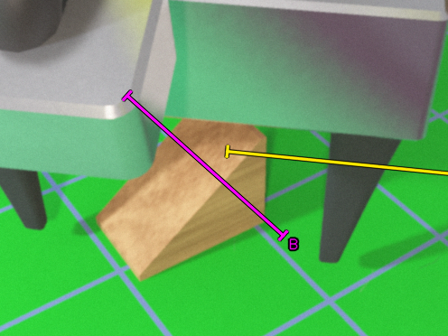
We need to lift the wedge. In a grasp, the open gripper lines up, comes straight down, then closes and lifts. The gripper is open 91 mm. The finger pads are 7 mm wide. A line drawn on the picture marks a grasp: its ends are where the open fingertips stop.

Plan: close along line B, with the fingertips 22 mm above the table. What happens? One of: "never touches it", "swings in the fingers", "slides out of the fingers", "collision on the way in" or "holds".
holds
